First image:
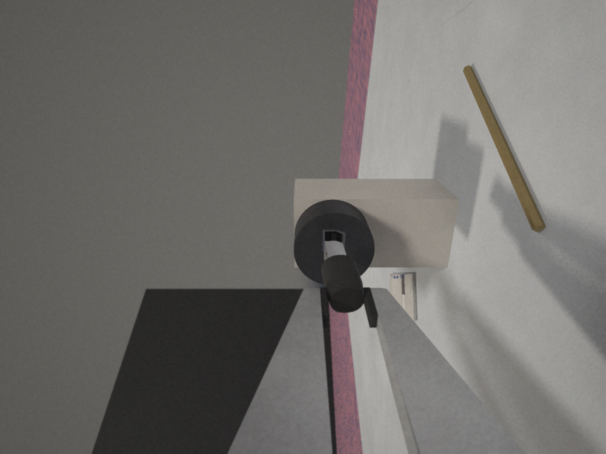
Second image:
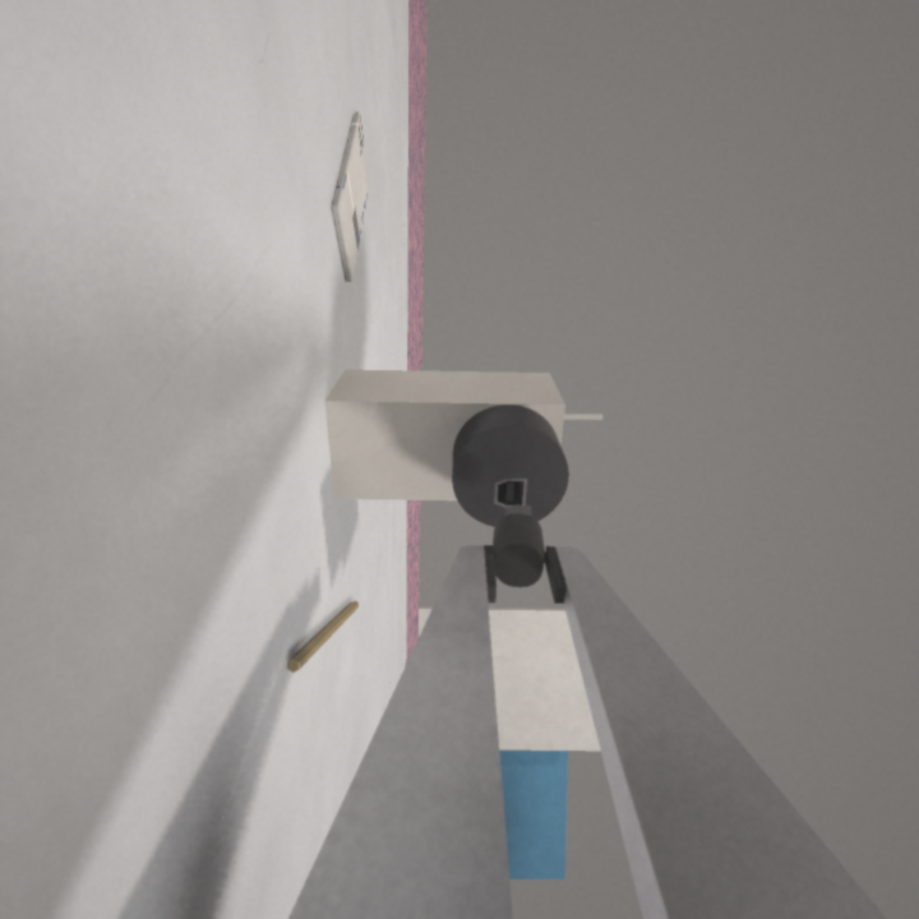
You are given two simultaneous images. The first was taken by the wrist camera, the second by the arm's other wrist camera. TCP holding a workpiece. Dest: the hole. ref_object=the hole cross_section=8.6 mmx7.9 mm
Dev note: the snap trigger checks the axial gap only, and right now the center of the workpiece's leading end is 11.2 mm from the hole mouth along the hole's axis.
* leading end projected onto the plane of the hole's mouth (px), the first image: x=331, y=237

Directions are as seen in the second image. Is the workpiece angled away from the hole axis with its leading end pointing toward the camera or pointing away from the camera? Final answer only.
away

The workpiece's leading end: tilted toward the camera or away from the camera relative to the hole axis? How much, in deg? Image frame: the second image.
away, 11°
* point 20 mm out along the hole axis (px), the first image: x=337, y=262
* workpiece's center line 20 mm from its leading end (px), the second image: x=518, y=547
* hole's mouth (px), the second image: x=510, y=493

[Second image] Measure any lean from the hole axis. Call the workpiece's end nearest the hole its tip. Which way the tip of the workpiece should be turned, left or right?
It should be turned to the left.

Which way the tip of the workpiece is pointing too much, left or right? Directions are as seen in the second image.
It points too much to the right.

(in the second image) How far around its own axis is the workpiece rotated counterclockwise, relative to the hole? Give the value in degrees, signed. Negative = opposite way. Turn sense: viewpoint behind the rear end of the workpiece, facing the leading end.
0
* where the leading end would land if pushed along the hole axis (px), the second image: x=513, y=498

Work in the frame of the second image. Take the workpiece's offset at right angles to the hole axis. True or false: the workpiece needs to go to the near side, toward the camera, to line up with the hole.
True

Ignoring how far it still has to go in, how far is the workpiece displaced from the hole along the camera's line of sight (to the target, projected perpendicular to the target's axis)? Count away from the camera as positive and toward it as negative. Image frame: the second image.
+1.9 mm
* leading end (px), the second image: x=517, y=517
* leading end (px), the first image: x=333, y=248
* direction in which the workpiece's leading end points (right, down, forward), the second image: [0.09, -0.28, 0.96]
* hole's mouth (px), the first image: x=333, y=240
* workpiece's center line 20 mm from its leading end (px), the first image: x=342, y=281
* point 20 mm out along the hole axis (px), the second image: x=516, y=529

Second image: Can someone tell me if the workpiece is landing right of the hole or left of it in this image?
It's landing right of it.

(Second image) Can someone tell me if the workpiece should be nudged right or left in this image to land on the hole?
It should be nudged left.
